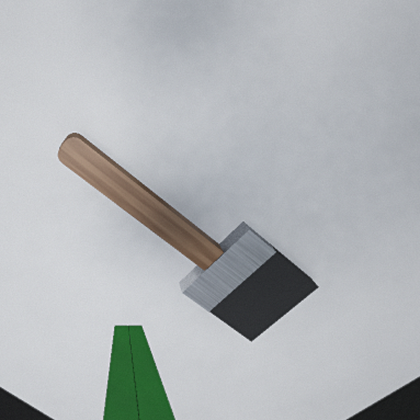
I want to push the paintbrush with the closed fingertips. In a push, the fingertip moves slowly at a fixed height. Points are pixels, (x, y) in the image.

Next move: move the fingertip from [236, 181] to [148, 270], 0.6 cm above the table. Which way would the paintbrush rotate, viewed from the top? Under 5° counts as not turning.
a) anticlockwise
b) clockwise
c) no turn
a
